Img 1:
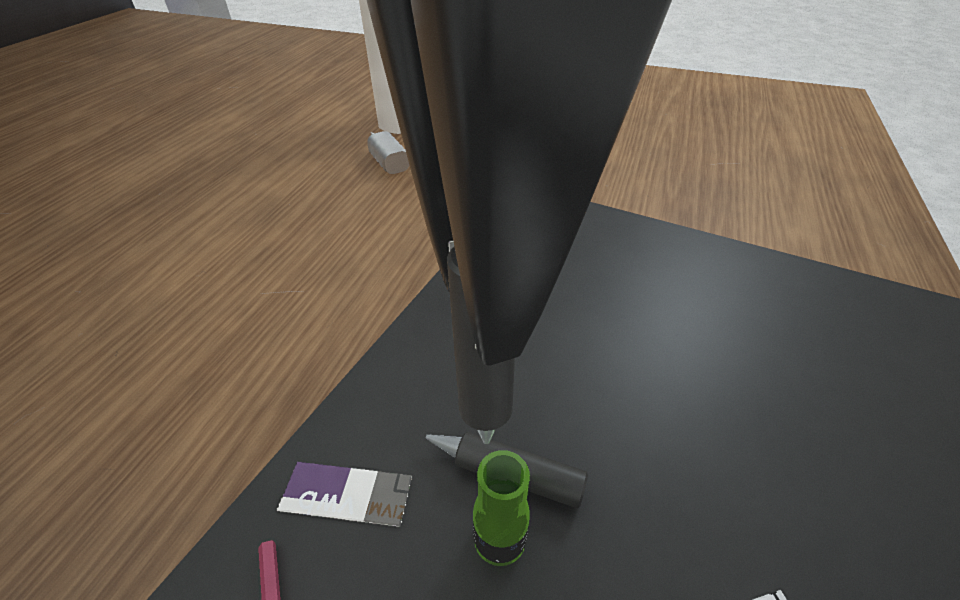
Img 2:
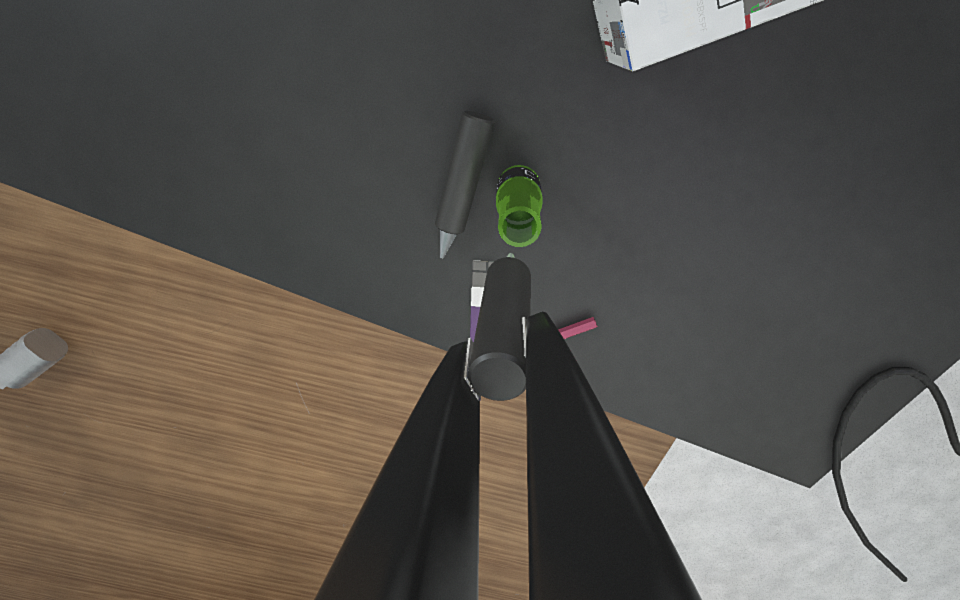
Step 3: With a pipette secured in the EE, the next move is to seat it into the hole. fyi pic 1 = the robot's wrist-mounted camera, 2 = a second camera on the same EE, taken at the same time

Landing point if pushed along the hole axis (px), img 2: [511, 240]
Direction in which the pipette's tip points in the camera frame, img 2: [0.10, -0.50, 0.86]
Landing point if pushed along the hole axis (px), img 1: [486, 463]
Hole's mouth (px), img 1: [503, 474]
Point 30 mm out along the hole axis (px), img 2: [520, 255]
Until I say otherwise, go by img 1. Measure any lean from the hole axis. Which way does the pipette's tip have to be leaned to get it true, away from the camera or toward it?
Away
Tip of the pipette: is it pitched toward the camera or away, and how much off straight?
Toward, 2°
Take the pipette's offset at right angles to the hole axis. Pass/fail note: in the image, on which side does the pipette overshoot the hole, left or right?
Left
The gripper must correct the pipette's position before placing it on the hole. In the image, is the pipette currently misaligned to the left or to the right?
To the left
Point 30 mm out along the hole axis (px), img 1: [506, 429]
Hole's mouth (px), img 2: [519, 227]
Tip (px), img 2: [510, 255]
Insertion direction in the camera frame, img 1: [0.01, 0.72, 0.70]
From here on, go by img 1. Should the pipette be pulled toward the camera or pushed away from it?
pulled
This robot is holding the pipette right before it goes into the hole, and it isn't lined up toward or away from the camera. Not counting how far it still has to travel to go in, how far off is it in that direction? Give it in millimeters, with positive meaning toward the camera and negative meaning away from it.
-3.7 mm
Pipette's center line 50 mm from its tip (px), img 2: [504, 321]
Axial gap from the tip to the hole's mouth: 0.0156 m
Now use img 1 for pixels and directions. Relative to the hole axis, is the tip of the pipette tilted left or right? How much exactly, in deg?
Right, 1 deg
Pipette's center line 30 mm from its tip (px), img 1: [485, 386]
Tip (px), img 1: [486, 441]
